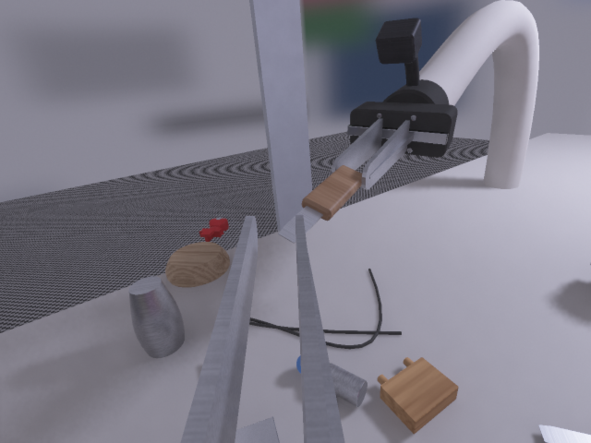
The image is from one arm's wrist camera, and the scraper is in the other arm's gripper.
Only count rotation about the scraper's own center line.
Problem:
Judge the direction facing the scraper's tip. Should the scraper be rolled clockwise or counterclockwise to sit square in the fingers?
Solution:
counterclockwise
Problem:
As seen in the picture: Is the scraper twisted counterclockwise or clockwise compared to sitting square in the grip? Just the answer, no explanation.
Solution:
clockwise
